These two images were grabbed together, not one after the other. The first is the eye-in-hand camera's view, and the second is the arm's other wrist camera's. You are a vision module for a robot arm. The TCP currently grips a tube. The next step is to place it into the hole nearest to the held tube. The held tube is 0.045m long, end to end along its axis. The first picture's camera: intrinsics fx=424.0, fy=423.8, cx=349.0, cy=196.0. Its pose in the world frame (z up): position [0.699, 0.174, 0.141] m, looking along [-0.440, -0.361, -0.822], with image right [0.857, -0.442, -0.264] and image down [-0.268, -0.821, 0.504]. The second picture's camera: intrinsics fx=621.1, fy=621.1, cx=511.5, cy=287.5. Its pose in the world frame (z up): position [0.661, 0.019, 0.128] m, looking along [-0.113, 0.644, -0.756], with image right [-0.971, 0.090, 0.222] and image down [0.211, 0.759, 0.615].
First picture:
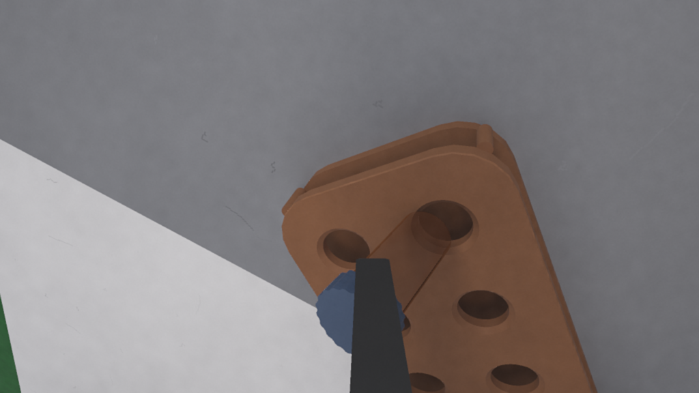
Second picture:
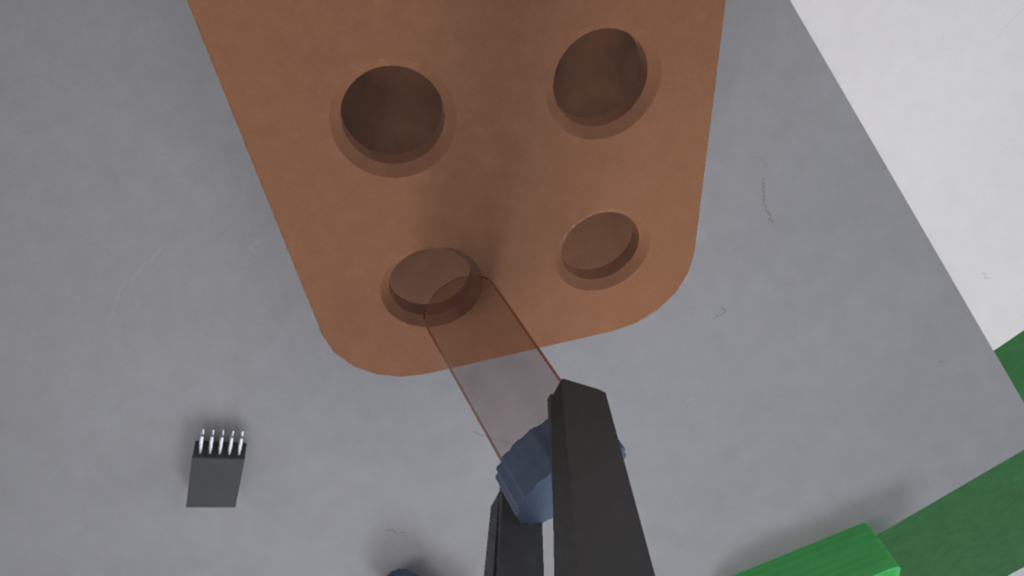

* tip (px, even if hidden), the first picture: [426, 233]
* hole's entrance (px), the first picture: [444, 228]
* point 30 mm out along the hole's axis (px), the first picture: [435, 292]
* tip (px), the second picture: [459, 303]
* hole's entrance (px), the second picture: [432, 288]
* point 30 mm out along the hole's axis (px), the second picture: [454, 394]
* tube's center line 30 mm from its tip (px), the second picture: [528, 414]
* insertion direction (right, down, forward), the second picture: [-0.22, -0.62, 0.76]
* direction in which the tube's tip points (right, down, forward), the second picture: [-0.47, -0.65, 0.60]
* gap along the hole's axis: 0.4 cm
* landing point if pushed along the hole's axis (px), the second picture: [456, 291]
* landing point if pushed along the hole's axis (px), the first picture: [428, 226]

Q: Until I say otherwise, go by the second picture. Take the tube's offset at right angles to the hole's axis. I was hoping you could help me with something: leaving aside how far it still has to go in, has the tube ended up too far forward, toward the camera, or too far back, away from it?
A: back

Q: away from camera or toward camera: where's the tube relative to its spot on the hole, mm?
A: away from camera, 2 mm

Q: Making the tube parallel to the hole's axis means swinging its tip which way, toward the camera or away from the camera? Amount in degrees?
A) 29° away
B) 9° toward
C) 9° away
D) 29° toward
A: C

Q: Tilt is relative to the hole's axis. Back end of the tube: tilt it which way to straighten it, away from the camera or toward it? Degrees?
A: Toward the camera, 9°

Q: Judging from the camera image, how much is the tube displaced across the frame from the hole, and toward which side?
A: 5 mm toward the right

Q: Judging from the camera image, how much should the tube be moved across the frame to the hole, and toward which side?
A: 5 mm toward the left

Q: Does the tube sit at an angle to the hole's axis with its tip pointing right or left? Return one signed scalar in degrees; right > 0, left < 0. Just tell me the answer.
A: -14

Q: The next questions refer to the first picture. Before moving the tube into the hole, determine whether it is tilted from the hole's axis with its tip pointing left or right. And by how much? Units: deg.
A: right, 17°

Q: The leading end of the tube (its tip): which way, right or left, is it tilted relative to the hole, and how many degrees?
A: Right, 17°
